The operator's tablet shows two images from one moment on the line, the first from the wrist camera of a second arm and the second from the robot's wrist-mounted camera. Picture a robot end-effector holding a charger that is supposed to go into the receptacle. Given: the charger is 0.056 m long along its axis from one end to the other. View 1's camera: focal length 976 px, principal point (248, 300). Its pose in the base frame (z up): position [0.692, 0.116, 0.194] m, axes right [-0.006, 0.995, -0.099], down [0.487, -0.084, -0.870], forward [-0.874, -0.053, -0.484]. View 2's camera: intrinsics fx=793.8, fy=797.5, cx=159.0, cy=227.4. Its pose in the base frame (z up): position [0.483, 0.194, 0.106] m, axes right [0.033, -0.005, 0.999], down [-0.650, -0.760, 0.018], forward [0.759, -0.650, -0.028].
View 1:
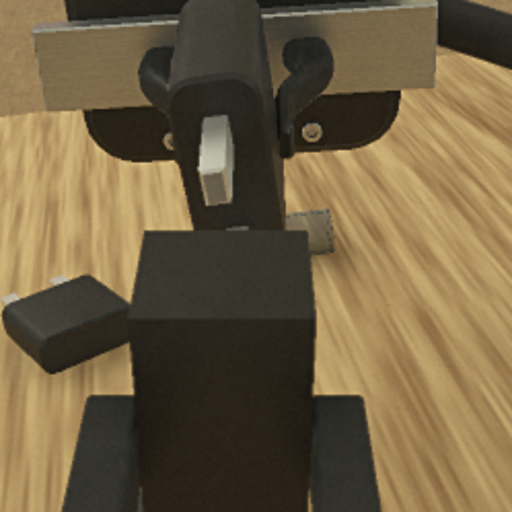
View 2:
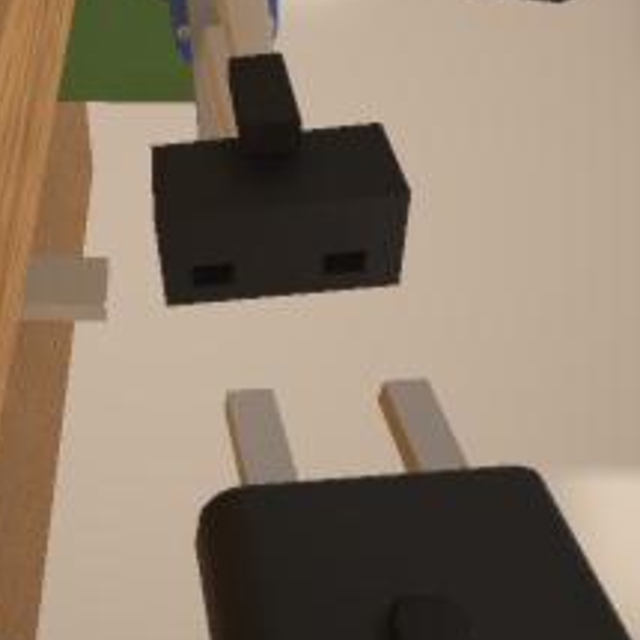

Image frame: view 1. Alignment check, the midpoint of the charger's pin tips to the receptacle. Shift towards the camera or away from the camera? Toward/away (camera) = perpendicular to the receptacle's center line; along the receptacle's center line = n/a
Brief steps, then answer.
View 1: tip at (227, 247), receptacle at (201, 364)
View 2: tip at (325, 391), receptacle at (278, 269)
Let g be the gap along the axis, d the offset away from view 1's camera, and s the offset to the right in view 1
s ≈ 2.9 mm
In view 1 it looks 18.9 mm out along the axis: 0.59 g - 0.8 d + 0.01 s = 18.9
In view 2 it looks 3.0 mm across the axis (right is positive): -1.0 d + 0.07 s = 3.0
Solving: g = 28.2 mm, d = -2.8 mm
Final answer: Away
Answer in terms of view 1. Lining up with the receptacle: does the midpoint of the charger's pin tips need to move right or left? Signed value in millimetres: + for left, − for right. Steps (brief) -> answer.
Tip at (227, 247), receptacle at (201, 364)
Gap along the axis ≈ 28.0 mm
Pushed straight in, it lands at (223, 349)
Its miss has a component of 21.1 px right
Scale that way ≈ 7.39 px/mm
Offset = 21.1 / 7.39 = 2.9 mm
Final answer: 2.9
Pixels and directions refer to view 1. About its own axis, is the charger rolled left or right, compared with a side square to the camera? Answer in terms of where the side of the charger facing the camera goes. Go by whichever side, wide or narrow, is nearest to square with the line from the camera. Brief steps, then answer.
Across its tip, its midline runs from (214, 248) to (239, 245)
Square to the camera, that would run from (214, 246) to (239, 247)
So it's rolled about 12° left
Final answer: Left
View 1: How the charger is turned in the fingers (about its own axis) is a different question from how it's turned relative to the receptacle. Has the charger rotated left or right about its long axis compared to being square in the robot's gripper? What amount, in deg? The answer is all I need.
Left, 5°
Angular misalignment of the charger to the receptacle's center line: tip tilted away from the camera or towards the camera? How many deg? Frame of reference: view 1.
Away, 5°
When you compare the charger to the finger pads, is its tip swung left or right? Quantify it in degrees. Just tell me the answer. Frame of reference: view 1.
Left, 1°
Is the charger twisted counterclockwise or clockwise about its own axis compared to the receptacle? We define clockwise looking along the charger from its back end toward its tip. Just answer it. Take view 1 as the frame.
Clockwise
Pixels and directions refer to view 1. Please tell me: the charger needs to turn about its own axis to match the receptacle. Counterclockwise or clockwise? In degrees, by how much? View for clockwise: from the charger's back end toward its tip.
Counterclockwise, 9°
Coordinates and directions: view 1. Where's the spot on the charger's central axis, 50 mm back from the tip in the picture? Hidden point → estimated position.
(233, 104)
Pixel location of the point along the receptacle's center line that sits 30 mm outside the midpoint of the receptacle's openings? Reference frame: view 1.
(209, 255)
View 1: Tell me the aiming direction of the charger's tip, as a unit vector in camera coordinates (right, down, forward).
[-0.01, 0.61, -0.79]
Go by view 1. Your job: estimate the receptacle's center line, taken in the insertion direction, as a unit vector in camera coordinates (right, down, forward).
[0.00, 0.54, -0.84]
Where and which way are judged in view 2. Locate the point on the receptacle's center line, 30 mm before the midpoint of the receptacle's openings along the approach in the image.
(308, 418)
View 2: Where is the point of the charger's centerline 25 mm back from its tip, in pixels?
(385, 564)
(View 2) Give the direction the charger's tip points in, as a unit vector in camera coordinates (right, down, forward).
[-0.12, -0.63, 0.76]
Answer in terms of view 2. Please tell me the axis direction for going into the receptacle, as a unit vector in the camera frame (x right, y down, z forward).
[-0.03, -0.65, 0.76]
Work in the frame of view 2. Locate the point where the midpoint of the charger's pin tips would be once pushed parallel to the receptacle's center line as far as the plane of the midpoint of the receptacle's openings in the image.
(293, 254)
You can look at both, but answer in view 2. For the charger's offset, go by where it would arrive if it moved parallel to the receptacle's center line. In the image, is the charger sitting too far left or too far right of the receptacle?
Right
